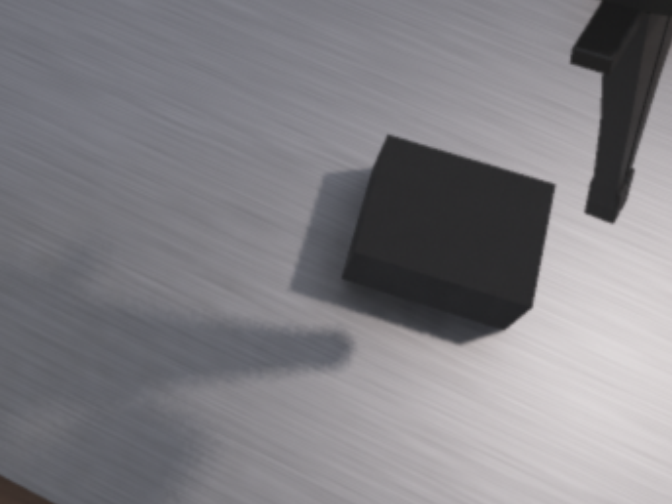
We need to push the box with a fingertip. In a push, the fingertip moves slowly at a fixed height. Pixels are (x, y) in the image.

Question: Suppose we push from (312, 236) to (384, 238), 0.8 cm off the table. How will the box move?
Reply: It slides along with almost no turn.
